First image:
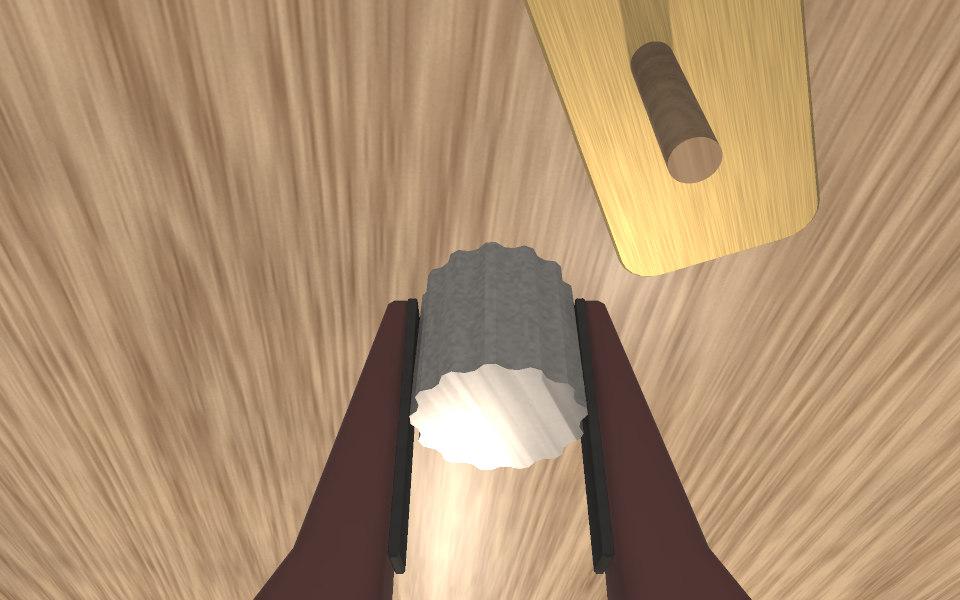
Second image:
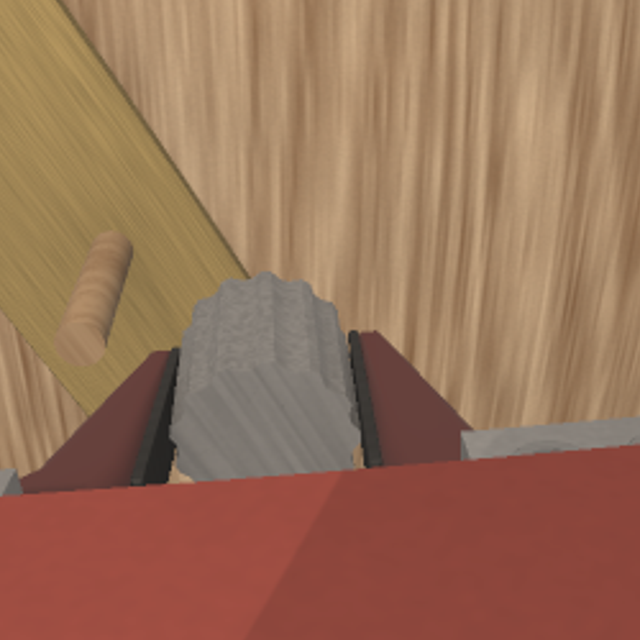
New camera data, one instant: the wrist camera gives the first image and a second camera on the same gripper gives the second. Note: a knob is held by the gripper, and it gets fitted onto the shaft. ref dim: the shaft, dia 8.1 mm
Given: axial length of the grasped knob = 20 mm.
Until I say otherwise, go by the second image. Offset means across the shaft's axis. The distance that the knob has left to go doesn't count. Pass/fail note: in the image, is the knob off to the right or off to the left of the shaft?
Off to the right

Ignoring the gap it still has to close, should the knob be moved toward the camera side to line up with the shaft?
No
